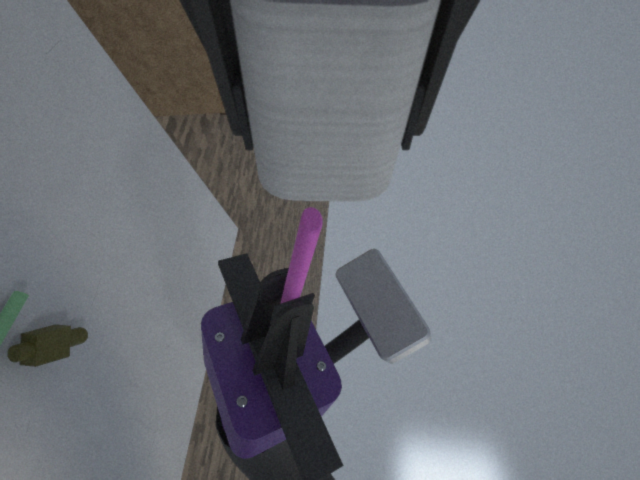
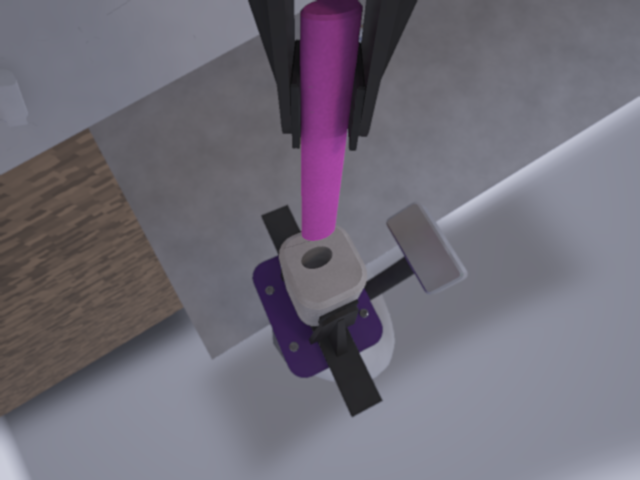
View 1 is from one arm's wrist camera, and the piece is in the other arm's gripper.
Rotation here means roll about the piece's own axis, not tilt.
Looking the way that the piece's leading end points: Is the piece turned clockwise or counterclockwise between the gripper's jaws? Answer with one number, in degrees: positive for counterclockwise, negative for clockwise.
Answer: 27

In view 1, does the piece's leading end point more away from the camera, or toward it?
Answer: Toward
